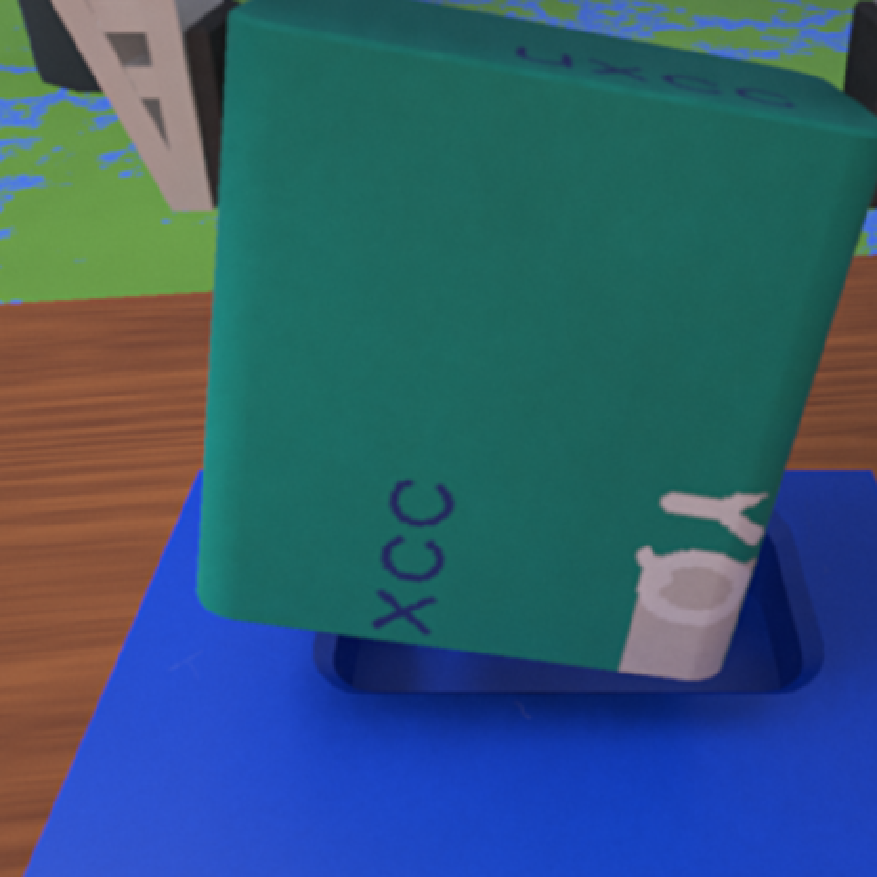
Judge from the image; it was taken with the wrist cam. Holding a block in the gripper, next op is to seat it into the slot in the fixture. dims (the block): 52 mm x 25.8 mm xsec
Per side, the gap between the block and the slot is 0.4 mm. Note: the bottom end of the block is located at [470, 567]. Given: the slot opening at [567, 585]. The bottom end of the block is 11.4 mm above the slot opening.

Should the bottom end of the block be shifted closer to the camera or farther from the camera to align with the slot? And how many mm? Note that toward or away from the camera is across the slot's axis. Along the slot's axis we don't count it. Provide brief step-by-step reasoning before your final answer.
Lower end at [470, 567], slot at [567, 585]
Gap along the axis ≈ 11.4 mm
Pushed straight in, it lands at [474, 640]
Its miss has a component of 52.7 px closer to the camera
Scale that way ≈ 6.81 px/mm
Offset = 52.7 / 6.81 = 7.7 mm
Answer: 7.7 mm farther
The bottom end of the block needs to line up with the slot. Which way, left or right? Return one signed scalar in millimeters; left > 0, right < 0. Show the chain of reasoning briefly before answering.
Lower end at [470, 567], slot at [567, 585]
Gap along the axis ≈ 11.4 mm
Pushed straight in, it lands at [474, 640]
Its miss has a component of 93.4 px left
Scale that way ≈ 8.7 px/mm
Offset = 93.4 / 8.7 = 10.7 mm
Answer: -10.7
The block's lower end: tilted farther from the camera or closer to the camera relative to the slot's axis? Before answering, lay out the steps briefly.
If it were straight, the block would be seen about 44° from end-on
It's seen about 52° from end-on
Its back end leans 52 - 44 = 8° farther from the camera, so its lower end points closer to the camera
Answer: closer
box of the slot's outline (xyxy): [323, 507, 814, 679]
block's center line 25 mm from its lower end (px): [509, 358]
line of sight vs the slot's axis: 43 degrees
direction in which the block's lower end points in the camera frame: [-0.18, 0.90, 0.39]
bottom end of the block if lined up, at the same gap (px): [568, 513]
